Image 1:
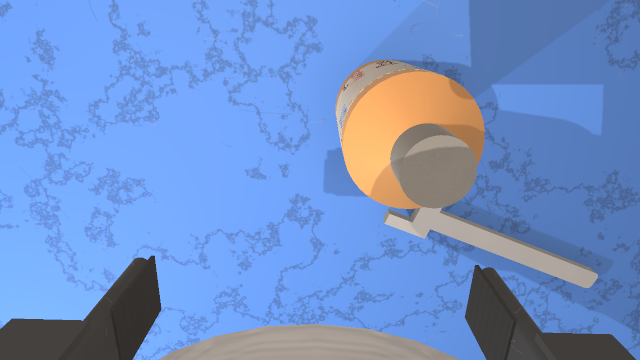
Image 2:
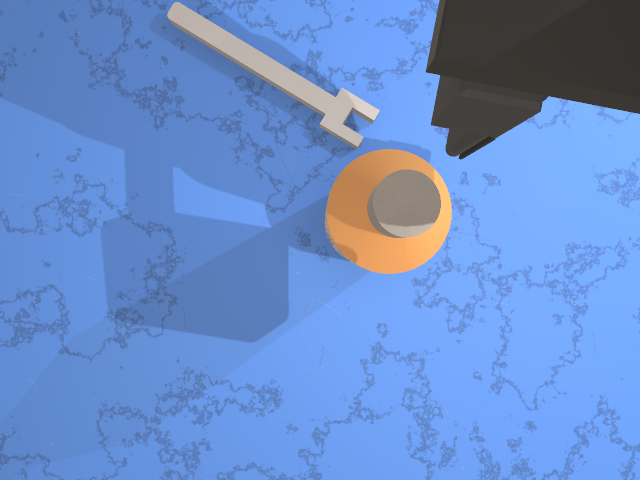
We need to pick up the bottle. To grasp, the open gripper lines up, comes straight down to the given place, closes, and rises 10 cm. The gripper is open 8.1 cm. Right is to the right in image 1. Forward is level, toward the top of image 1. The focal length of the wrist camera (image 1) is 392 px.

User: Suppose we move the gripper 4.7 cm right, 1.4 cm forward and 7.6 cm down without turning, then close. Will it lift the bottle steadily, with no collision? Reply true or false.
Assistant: true
